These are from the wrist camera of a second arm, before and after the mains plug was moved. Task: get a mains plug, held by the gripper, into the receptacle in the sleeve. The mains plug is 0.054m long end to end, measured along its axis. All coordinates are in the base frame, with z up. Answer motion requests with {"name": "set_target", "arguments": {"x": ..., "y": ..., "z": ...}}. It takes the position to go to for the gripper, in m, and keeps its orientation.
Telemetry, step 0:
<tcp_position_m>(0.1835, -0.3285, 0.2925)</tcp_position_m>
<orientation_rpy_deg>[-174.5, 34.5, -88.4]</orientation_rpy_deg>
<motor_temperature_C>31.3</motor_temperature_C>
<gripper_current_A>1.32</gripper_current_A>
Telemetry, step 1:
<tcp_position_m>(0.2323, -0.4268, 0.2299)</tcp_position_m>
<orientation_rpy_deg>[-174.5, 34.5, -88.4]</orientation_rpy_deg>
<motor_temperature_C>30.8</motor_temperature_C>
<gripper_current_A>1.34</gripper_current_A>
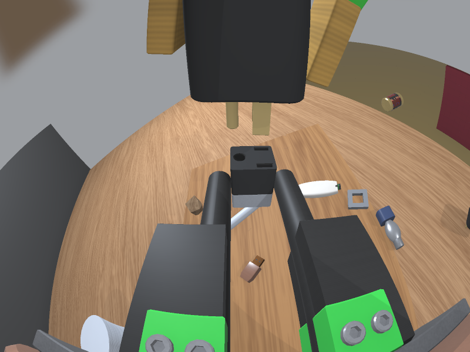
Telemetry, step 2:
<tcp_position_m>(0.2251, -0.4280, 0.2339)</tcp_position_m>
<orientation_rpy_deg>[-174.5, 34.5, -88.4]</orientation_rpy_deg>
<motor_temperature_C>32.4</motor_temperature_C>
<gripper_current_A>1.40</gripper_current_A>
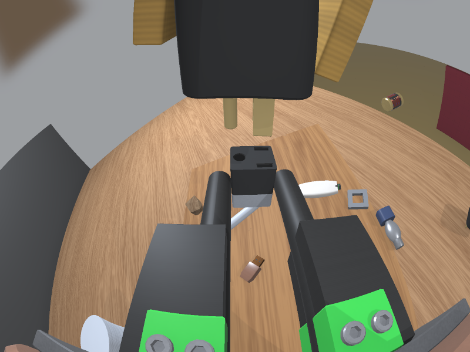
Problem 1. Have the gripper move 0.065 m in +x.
{"name": "set_target", "arguments": {"x": 0.2901, "y": -0.4280, "z": 0.2339}}
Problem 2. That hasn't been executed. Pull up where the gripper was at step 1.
(0.2323, -0.4268, 0.2299)
